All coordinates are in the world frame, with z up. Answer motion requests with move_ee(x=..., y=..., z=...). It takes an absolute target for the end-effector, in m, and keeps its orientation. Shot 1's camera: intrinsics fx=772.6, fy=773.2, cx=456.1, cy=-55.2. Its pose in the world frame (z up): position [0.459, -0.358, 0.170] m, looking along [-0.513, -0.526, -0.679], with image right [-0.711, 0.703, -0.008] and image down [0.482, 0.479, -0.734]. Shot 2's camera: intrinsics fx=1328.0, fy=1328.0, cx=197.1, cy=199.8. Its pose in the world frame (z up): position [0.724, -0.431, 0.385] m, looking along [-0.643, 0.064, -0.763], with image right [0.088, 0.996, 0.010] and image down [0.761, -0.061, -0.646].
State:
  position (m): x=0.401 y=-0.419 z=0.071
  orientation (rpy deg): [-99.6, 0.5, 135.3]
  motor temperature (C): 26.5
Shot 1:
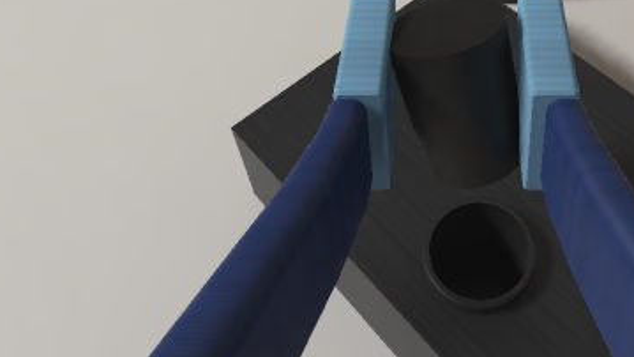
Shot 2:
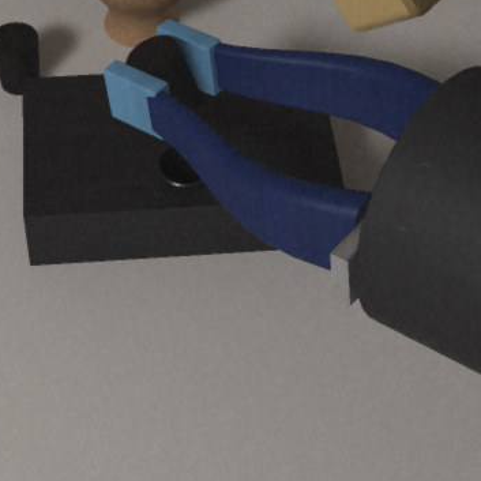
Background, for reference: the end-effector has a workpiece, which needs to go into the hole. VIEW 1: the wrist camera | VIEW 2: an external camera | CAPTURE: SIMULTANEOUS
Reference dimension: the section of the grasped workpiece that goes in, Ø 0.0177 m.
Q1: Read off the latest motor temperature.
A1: 26.5 C
